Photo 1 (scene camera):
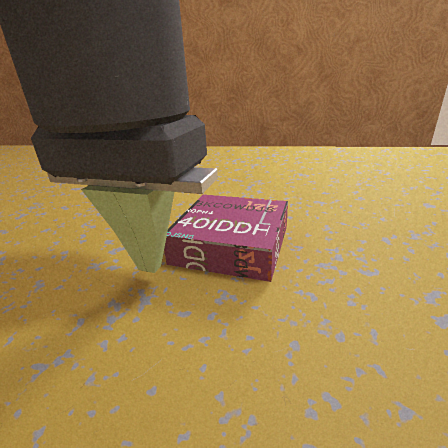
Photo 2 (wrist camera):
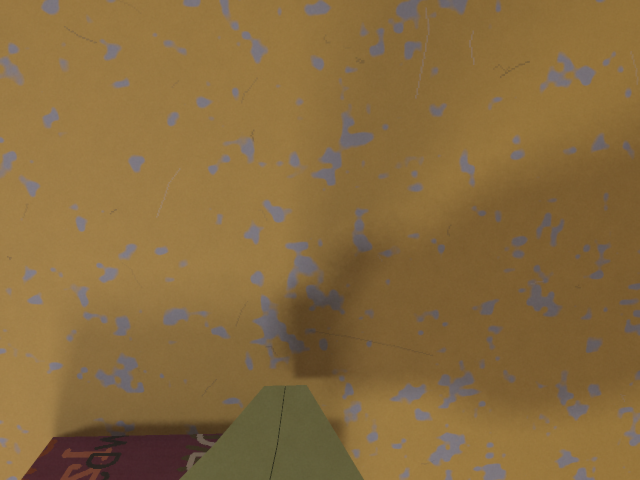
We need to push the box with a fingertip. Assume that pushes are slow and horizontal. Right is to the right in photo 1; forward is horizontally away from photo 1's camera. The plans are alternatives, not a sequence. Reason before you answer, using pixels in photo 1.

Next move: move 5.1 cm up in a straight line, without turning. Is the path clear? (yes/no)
Path of the gripper's tip: [150, 269] to [134, 193]
Height above the table: 1.1 cm to 6.2 cm
Nothing is in the way.
Answer: yes

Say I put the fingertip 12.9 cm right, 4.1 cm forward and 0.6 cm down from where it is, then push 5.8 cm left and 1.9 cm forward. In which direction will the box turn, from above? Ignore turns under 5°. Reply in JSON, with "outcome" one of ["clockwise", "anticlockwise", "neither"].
Center of mass: [231, 230]
Path: [333, 235] to [254, 226]
Looking along the push, its line passes 2.3 cm right of the center of mass.
Pushing on the right turns it counterclockwise.
Answer: {"outcome": "anticlockwise"}
